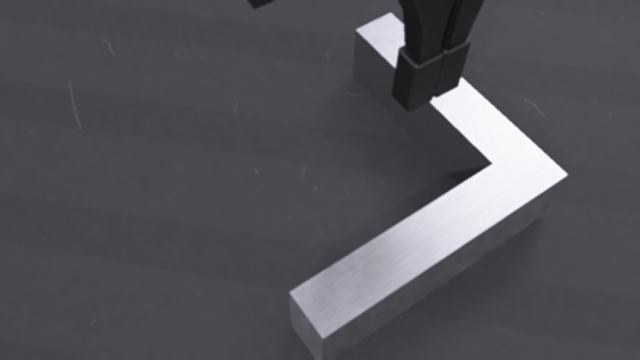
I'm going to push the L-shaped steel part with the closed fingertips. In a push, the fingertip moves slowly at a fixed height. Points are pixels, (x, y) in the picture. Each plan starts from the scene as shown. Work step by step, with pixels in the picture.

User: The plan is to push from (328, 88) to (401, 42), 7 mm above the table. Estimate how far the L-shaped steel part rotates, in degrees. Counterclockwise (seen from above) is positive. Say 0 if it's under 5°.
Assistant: Center of mass: (431, 180)
Looking along the push, its line passes 64 mm left of the center of mass.
Pushing on the left turns it clockwise.
Answer: -22

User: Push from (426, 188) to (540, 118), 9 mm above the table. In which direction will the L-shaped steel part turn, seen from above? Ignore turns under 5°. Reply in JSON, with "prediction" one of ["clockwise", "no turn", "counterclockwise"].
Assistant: Center of mass: (431, 180)
The line of the push goes through the center of mass.
That leaves almost no lever to turn it.
Answer: {"prediction": "no turn"}

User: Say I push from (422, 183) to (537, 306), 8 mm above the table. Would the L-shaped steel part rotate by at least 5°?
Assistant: Center of mass: (431, 180)
Looking along the push, its line passes 1 mm right of the center of mass.
That leaves almost no lever to turn it.
Answer: No.

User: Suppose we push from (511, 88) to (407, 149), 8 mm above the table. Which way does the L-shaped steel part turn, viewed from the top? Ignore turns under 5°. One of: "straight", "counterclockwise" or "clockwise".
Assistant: Center of mass: (431, 180)
Looking along the push, its line passes 19 mm right of the center of mass.
Pushing on the right turns it counterclockwise.
Answer: counterclockwise

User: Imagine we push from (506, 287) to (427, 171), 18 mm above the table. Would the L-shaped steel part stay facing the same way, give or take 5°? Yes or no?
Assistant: Center of mass: (431, 180)
Looking along the push, its line passes 1 mm left of the center of mass.
That leaves almost no lever to turn it.
Answer: Yes
